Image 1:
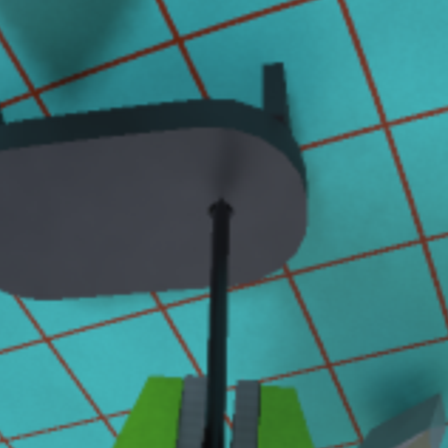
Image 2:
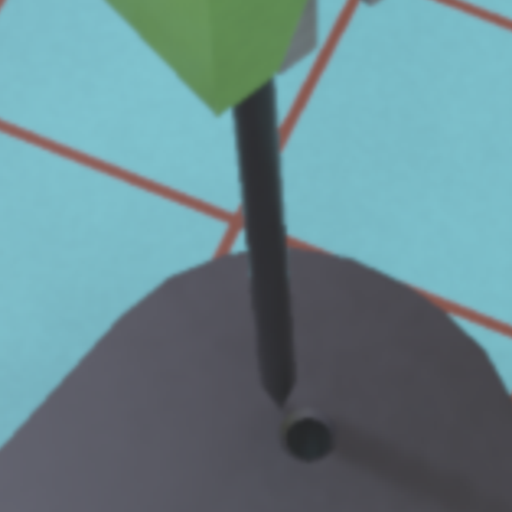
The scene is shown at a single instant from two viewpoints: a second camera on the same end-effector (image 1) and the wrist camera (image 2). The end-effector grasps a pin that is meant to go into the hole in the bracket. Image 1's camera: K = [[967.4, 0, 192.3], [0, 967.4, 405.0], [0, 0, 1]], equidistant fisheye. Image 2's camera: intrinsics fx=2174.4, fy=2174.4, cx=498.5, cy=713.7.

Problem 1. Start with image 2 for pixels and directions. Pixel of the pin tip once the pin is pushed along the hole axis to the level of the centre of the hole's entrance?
(280, 407)

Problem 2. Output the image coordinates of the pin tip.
(280, 406)

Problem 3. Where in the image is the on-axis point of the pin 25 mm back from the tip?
(257, 147)

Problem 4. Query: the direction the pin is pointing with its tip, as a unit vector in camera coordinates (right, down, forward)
[-0.05, 0.36, 0.93]

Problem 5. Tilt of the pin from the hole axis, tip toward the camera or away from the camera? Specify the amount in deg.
toward, 3 deg

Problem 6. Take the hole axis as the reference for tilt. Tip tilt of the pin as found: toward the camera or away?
As found, the tip is tilted 3° toward the camera.

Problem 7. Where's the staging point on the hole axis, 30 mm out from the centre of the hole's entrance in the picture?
(297, 148)

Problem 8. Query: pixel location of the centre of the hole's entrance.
(308, 435)

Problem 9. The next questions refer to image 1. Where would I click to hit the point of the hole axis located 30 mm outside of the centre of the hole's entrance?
(209, 379)

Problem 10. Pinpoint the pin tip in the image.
(221, 198)

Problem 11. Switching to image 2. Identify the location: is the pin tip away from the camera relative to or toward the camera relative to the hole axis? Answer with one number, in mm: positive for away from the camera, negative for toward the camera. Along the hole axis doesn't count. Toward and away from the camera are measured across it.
2

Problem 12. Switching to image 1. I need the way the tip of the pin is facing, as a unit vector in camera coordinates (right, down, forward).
[0.04, -0.72, 0.69]

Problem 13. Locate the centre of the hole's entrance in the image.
(221, 211)

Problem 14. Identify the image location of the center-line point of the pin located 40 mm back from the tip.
(215, 424)

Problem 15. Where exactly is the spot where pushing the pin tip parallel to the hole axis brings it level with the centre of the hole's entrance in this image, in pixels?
(221, 197)
